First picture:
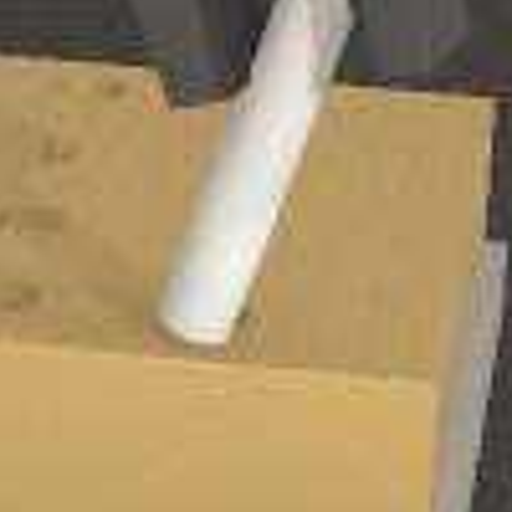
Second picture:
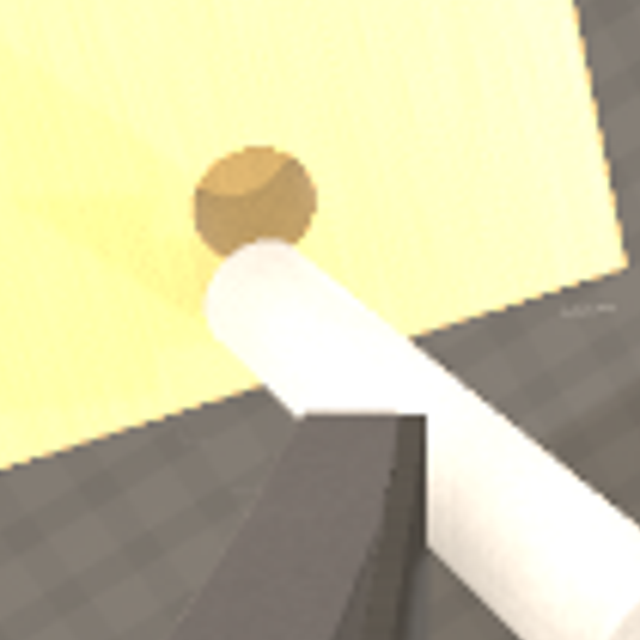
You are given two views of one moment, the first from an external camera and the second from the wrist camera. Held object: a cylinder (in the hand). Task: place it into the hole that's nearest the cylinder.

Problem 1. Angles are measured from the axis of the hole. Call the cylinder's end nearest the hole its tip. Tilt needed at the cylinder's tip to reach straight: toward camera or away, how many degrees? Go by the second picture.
Away, 5°
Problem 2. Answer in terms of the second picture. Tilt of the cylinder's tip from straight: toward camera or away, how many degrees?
Toward, 5°
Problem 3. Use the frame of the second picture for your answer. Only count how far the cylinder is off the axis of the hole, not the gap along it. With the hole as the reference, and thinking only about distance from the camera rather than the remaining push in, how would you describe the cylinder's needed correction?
Closer to the camera
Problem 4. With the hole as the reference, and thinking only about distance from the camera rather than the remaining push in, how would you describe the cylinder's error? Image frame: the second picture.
Further from the camera than the target
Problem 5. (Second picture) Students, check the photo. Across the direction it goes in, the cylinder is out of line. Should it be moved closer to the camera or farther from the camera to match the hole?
Closer
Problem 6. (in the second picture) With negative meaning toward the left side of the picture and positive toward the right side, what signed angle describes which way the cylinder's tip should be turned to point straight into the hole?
+17°
